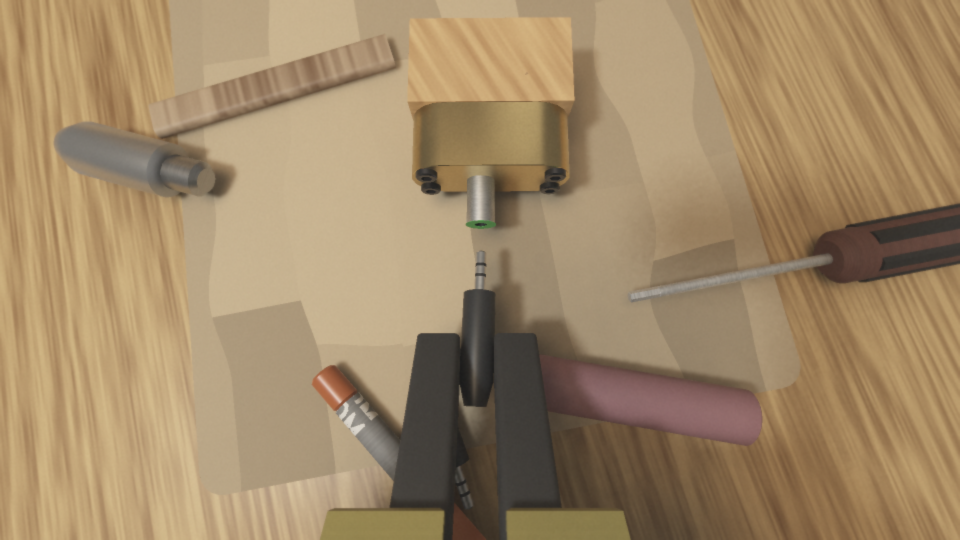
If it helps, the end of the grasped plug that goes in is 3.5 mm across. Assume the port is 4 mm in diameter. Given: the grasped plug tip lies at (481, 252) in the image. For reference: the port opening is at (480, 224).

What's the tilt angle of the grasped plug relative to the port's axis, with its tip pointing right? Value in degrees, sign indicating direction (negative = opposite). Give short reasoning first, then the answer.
Tip at (481, 252)
30 mm back along its center line: (477, 344)
If it were straight, that would be at (481, 345)
The difference has a component of 3.8 px left
At about 3.26 px/mm, that's 3.8 / 3.26 = 1.2 mm
Its rear end leans asin(1.2 / 30) = 2° that way, so its tip points right
=> 2

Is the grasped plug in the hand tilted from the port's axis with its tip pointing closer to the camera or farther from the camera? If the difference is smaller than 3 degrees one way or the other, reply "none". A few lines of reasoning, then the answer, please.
If it were straight, the grasped plug would be seen about 78° from end-on
It's seen about 69° from end-on
Its rear end leans 78 - 69 = 9° closer to the camera, so its tip points farther from the camera
=> Farther

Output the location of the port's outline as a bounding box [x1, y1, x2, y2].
[474, 222, 486, 226]

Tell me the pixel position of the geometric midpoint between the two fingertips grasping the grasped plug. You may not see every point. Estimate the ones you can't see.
(477, 345)

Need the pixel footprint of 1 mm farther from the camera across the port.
0.9

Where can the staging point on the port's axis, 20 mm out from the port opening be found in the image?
(480, 285)

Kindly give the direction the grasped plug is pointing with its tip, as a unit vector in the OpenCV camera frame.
[0.04, -0.95, 0.32]

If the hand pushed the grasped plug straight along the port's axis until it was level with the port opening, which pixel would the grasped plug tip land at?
(481, 225)
